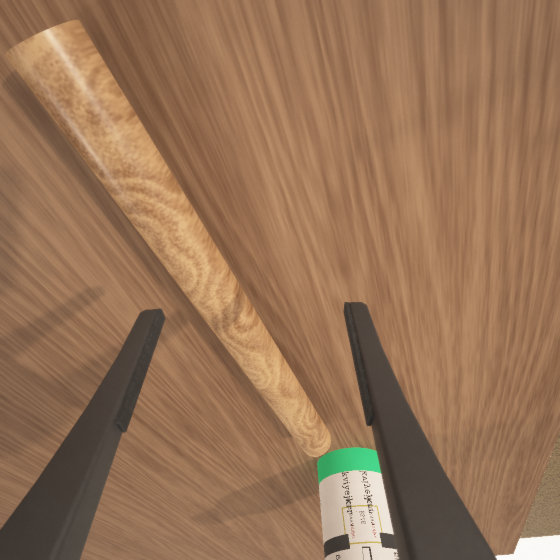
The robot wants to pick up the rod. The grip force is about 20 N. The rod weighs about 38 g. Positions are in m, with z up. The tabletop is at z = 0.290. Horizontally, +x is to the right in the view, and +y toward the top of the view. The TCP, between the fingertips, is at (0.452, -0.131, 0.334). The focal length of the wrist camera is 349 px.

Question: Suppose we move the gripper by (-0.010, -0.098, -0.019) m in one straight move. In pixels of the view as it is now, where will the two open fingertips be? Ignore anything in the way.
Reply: (195, 426) and (294, 424)

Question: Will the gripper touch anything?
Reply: No.

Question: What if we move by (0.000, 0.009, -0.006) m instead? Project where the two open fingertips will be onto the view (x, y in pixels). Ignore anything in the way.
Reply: (162, 275) and (344, 268)
